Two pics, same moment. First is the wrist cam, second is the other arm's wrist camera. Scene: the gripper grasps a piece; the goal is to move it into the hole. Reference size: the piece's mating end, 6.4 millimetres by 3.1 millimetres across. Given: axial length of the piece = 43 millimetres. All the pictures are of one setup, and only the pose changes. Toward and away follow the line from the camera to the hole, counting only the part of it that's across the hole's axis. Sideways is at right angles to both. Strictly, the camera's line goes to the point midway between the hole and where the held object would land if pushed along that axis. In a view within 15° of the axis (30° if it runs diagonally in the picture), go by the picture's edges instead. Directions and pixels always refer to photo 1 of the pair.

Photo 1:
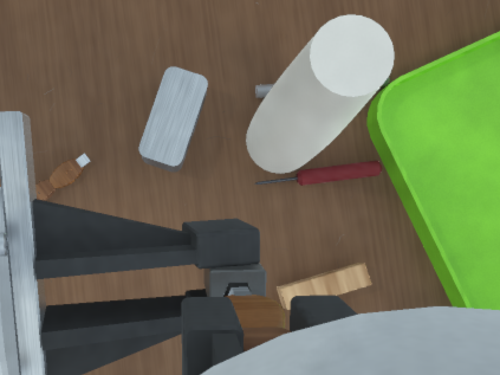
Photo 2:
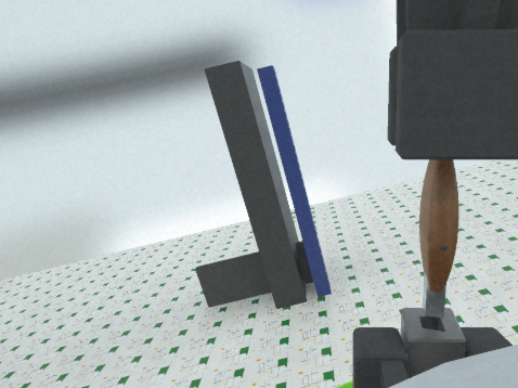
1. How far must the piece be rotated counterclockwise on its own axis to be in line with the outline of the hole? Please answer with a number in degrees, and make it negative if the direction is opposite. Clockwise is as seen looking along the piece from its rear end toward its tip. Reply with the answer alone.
0

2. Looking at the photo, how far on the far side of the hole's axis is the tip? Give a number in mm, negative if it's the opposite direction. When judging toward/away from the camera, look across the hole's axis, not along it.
0
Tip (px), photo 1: [239, 293]
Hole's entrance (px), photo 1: [238, 290]
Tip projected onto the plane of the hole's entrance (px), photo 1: [238, 290]

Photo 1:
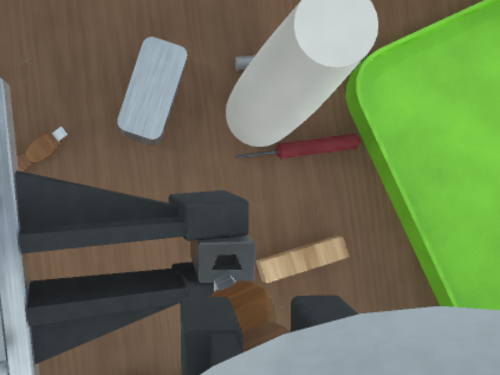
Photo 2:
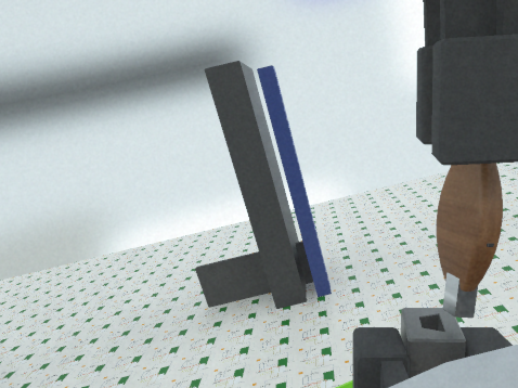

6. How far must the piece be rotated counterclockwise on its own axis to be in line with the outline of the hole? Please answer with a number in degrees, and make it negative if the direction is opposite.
-22

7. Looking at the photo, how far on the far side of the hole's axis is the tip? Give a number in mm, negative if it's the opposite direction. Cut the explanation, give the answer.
3
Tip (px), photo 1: [223, 281]
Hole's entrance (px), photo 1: [227, 262]
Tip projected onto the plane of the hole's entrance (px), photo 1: [221, 278]

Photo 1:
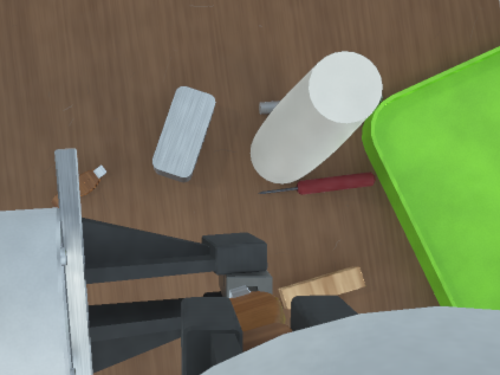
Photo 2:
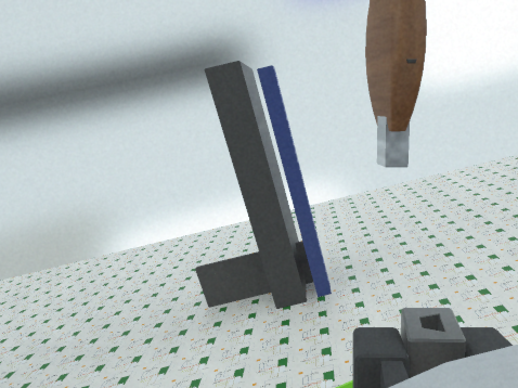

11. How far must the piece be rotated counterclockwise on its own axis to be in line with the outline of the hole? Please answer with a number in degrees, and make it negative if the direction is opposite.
-16

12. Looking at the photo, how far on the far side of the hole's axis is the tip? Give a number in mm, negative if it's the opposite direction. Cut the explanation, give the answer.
-11
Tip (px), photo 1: [239, 293]
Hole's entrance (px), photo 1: [249, 292]
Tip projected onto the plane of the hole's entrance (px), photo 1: [226, 264]

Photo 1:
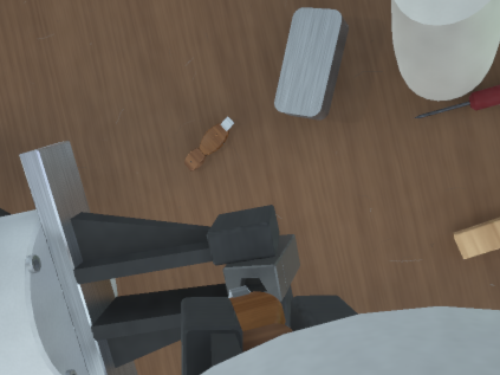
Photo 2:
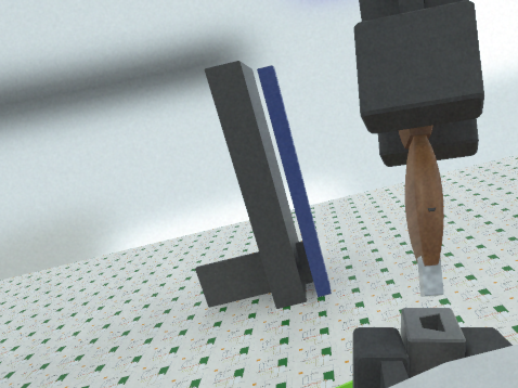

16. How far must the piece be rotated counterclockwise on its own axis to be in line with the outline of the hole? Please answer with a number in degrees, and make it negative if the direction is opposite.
-3

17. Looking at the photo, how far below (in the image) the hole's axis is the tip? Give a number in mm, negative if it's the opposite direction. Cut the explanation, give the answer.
0
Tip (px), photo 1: [239, 293]
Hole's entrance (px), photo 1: [251, 285]
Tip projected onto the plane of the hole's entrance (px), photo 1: [246, 283]

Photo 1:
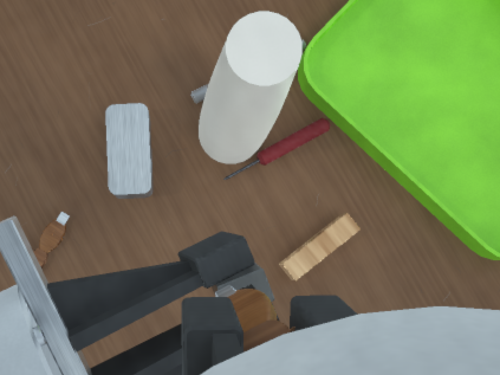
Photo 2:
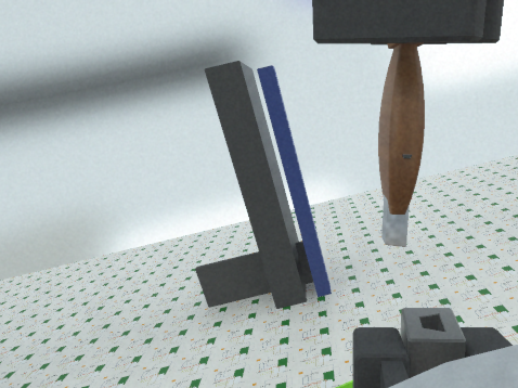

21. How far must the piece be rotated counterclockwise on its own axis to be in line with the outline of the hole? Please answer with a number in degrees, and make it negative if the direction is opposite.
-5

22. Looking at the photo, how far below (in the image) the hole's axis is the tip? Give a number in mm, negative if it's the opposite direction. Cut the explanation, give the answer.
-5
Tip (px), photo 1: [225, 293]
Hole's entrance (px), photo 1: [246, 293]
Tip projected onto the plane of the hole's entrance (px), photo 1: [213, 276]

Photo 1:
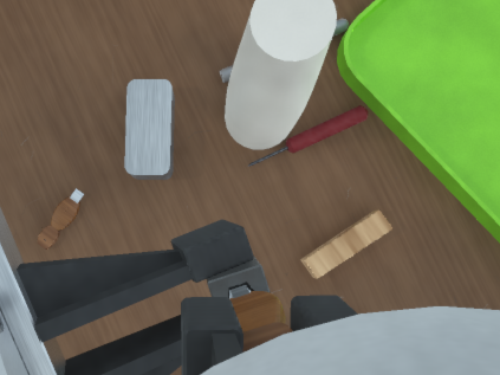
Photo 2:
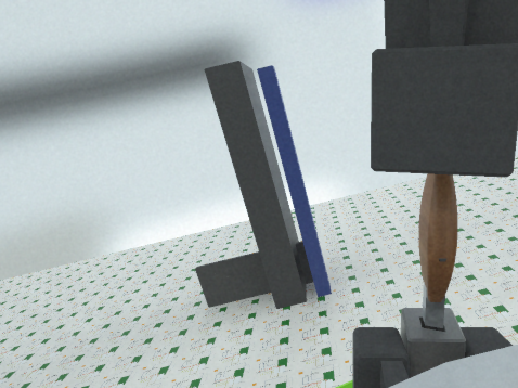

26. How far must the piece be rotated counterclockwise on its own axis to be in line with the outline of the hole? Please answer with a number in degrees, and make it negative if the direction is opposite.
0
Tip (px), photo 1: [239, 293]
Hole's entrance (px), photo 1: [240, 292]
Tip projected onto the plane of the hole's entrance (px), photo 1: [239, 292]
